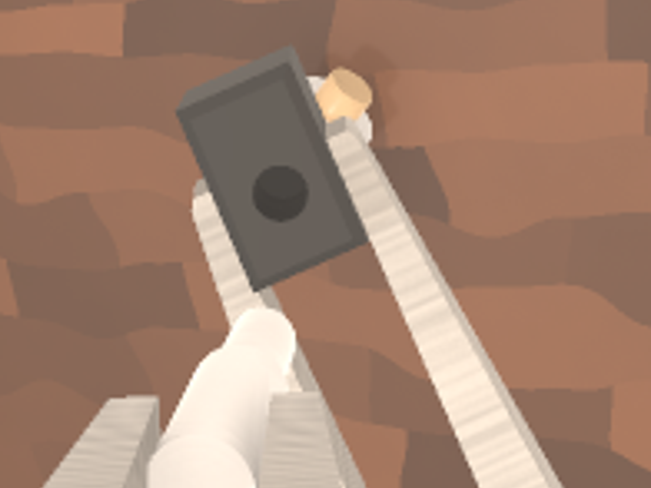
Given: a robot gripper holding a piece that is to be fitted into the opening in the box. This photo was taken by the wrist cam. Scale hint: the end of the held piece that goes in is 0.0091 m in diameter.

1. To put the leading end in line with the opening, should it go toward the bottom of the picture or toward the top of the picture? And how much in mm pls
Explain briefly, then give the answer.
Leading end at (263, 339), opening at (280, 193)
Gap along the axis ≈ 67.8 mm
Pushed straight in, it lands at (281, 207)
Its miss has a component of 14.0 px toward the bottom of the picture
Scale that way ≈ 5.47 px/mm
Offset = 14.0 / 5.47 = 2.6 mm
Answer: 2.6 mm up
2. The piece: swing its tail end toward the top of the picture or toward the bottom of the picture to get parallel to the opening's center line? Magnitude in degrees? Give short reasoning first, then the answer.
Leading end at (263, 339)
30 mm back along its center line: (218, 447)
If it were straight, that would be at (251, 432)
The difference has a component of 16.7 px toward the bottom of the picture
At about 8.8 px/mm, that's 16.7 / 8.8 = 1.9 mm
Its tail end leans asin(1.9 / 30) = 4° that way, so its leading end points toward the top of the picture
Answer: 4 deg up
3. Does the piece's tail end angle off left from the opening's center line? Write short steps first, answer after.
Leading end at (263, 339)
30 mm back along its center line: (218, 447)
If it were straight, that would be at (251, 432)
The difference has a component of 33.9 px left
At about 8.66 px/mm, that's 33.9 / 8.66 = 3.9 mm
Its tail end leans asin(3.9 / 30) = 7° that way, so its leading end points right
Answer: Yes
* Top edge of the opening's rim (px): (280, 165)
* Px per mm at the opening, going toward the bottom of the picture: 5.5
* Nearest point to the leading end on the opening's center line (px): (263, 320)
